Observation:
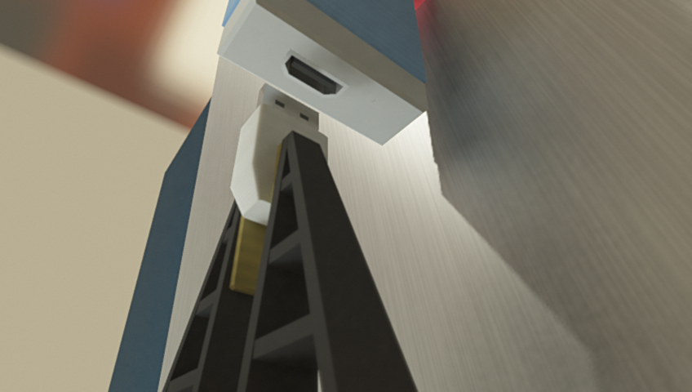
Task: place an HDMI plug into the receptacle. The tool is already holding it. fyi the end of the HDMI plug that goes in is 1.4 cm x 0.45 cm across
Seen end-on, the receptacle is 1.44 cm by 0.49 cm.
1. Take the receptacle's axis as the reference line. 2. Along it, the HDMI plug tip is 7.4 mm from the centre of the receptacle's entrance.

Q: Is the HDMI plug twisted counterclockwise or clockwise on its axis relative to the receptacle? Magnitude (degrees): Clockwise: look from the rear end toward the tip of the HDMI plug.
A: 0 deg
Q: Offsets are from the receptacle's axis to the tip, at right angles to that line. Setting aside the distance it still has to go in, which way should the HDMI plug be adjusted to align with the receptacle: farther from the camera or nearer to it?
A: Nearer
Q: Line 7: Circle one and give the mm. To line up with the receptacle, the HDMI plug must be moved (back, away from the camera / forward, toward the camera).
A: Forward, toward the camera, 1.9 mm
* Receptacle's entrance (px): (312, 77)
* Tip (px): (287, 103)
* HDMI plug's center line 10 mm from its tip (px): (285, 135)
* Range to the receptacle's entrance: 10.2 cm
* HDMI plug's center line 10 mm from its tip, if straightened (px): (284, 136)
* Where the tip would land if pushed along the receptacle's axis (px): (290, 81)
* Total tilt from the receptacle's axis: 2 deg
